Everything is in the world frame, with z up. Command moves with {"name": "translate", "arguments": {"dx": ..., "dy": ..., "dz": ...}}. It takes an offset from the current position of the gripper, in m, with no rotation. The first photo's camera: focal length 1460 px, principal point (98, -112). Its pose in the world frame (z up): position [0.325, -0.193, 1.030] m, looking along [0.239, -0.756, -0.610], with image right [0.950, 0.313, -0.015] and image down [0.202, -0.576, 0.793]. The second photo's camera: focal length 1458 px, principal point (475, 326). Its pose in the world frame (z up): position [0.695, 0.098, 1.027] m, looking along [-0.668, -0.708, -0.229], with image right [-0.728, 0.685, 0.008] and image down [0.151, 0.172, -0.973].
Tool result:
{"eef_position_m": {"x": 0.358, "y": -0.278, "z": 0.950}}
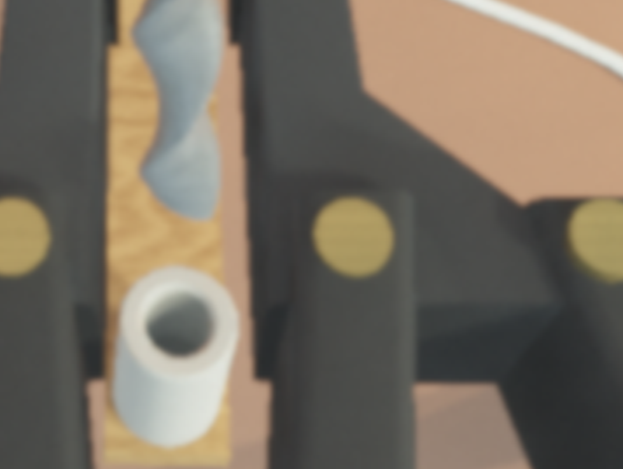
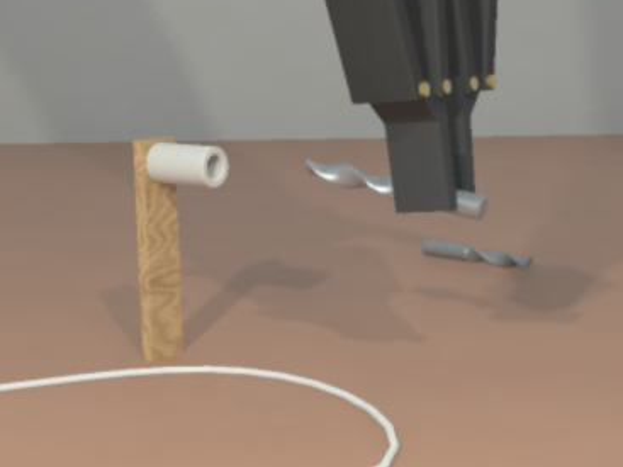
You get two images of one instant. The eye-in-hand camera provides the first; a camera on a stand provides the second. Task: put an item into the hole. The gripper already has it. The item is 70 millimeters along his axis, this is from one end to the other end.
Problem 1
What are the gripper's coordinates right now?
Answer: {"x": 0.358, "y": -0.278, "z": 0.950}
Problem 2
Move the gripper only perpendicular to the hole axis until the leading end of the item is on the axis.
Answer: {"name": "translate", "arguments": {"dx": 0.002, "dy": 0.001, "dz": -0.003}}
